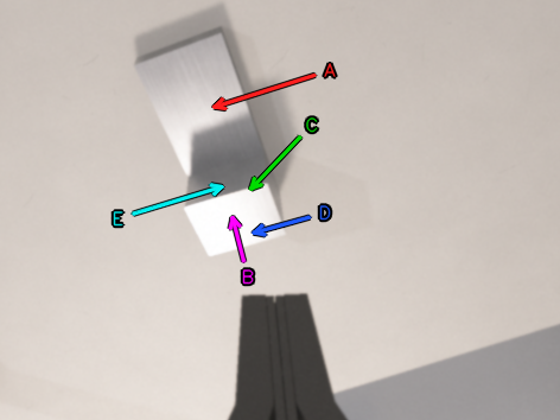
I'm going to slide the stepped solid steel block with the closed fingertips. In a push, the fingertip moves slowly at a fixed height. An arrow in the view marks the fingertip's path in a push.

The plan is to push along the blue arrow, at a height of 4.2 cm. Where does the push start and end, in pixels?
From (309, 217) to (254, 232)

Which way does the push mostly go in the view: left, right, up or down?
left

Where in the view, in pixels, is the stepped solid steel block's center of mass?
(226, 171)

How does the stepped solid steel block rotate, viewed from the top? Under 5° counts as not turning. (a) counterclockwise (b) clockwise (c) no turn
b
